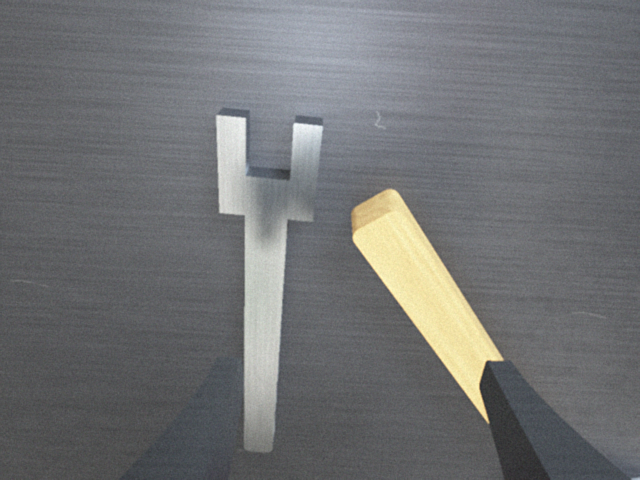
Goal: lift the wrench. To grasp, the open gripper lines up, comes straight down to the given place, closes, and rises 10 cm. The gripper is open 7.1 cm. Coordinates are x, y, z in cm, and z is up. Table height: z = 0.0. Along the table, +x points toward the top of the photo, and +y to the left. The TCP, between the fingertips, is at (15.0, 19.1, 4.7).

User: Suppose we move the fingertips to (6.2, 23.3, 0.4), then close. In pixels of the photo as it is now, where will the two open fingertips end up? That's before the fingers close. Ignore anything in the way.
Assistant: (190, 419) and (332, 421)

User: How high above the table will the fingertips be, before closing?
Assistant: 0.4 cm

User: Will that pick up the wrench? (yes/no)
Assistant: yes

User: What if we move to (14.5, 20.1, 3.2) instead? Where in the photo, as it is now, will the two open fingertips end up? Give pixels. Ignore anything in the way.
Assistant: (222, 343) and (434, 345)

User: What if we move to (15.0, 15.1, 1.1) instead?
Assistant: (368, 294) and (562, 296)
